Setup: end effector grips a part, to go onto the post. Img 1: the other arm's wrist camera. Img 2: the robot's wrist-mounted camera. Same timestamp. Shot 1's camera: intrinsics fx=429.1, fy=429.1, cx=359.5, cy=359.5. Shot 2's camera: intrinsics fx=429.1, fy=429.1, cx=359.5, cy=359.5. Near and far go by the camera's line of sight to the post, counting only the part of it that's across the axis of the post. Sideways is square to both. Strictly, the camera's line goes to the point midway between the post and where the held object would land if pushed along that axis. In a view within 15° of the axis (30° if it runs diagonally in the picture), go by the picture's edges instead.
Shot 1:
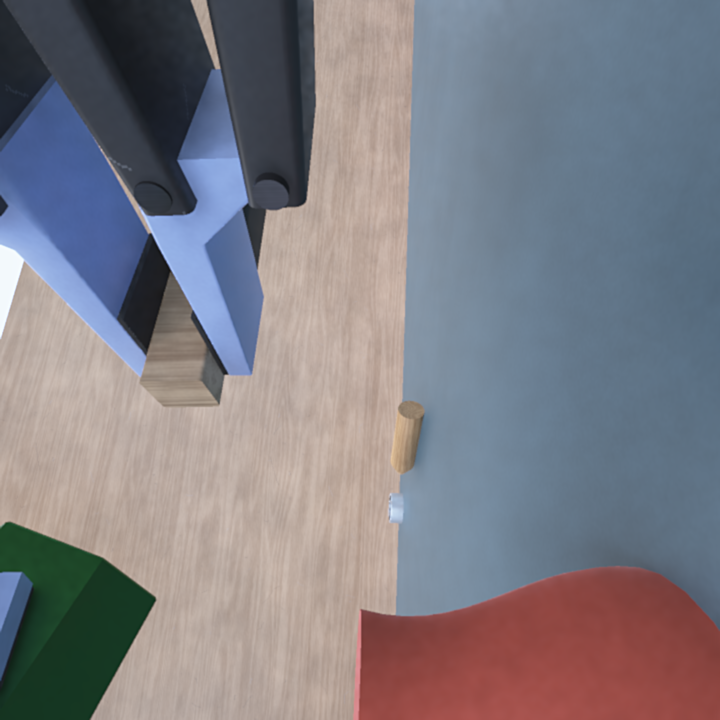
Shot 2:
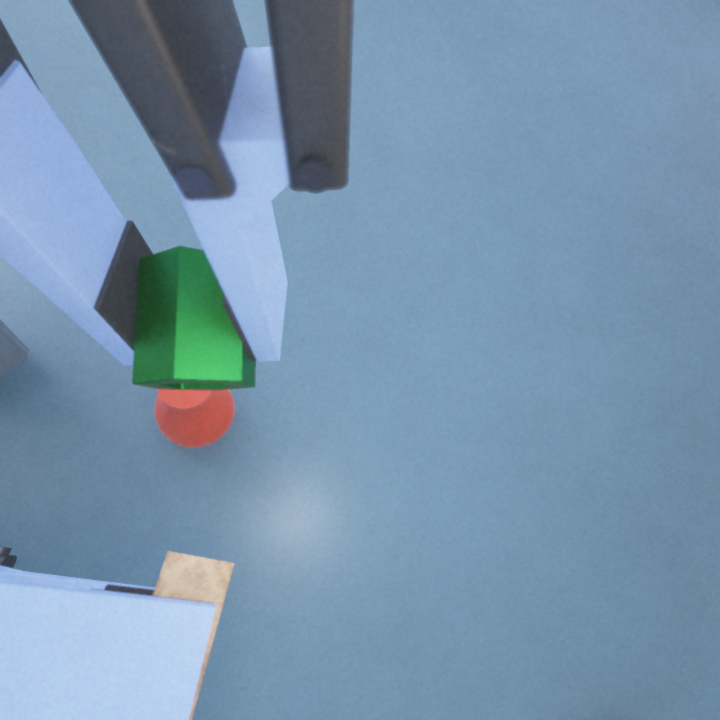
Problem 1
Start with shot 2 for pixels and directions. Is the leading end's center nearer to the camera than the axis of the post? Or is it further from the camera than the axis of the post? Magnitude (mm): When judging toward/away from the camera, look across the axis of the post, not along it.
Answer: nearer, 3.6 mm

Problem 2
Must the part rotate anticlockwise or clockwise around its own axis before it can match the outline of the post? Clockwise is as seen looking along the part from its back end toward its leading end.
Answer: anticlockwise

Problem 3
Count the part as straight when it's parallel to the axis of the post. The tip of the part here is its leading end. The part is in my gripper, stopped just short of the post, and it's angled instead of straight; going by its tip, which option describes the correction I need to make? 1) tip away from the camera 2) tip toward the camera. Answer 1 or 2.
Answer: 2

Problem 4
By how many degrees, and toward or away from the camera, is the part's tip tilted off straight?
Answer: 14 degrees, away from the camera.
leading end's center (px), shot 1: [74, 565]
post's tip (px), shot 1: [181, 394]
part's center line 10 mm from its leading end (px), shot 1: [19, 641]
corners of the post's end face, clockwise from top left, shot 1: [137, 381], [200, 380], [220, 406], [164, 407]
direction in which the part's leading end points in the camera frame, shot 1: [0.26, -0.67, 0.70]
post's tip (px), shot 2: [201, 557]
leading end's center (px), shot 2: [198, 386]
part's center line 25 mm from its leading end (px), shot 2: [201, 279]
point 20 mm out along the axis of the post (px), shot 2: [231, 461]
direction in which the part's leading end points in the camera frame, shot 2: [0.02, 0.99, -0.15]
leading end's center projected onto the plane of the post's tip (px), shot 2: [138, 545]
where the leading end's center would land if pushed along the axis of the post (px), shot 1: [133, 367]

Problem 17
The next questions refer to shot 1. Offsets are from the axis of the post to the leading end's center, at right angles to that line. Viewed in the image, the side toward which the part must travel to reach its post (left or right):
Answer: Right

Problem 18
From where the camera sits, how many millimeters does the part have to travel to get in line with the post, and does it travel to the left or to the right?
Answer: 9.7 mm, to the right
